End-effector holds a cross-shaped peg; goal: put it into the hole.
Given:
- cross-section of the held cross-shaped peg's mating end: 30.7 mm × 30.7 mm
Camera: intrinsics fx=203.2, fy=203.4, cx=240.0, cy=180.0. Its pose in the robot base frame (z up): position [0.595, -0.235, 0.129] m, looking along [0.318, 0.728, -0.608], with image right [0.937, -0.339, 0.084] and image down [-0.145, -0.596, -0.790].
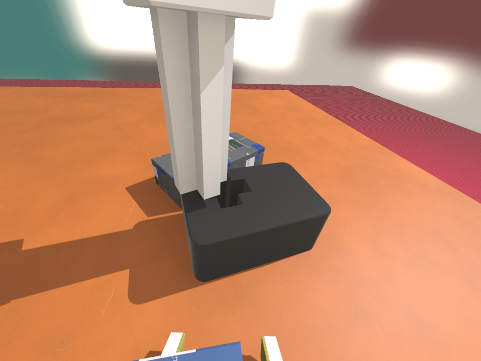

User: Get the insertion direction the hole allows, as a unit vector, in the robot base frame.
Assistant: [0.00, 0.00, -1.00]

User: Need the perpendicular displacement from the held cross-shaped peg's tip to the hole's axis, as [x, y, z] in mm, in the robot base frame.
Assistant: [15.3, -0.2, 0.0]

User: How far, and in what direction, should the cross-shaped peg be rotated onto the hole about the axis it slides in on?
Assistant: 12 degrees clockwise

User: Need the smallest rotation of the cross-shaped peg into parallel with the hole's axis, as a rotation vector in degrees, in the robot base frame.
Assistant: [0, 0, 0]

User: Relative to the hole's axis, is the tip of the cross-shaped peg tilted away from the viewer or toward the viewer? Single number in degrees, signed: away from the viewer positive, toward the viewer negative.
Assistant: 0

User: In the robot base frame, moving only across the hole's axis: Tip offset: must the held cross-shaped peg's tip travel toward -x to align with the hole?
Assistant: no

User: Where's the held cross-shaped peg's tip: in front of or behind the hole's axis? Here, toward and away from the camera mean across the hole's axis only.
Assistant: in front

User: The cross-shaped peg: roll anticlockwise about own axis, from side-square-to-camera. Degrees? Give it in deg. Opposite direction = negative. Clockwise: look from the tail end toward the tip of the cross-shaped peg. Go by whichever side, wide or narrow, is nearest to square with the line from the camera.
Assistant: 22
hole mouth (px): x=224, y=188
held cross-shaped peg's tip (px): x=201, y=182
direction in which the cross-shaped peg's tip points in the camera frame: [-0.08, 0.79, 0.61]

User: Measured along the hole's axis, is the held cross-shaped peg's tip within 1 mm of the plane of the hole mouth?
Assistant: no
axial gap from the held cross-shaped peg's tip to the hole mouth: 8.1 mm
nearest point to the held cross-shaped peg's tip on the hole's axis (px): x=224, y=179
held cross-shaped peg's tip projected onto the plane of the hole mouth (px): x=201, y=192
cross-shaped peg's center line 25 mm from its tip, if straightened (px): x=200, y=147
